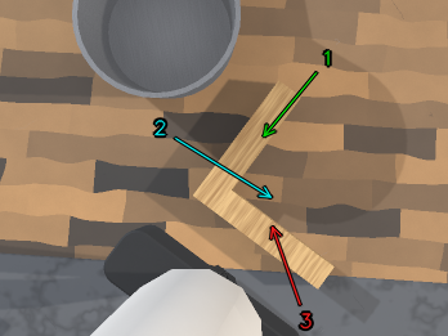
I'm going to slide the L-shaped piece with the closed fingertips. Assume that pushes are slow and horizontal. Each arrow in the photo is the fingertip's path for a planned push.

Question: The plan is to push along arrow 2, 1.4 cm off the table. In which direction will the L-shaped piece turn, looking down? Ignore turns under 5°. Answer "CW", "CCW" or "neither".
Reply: neither
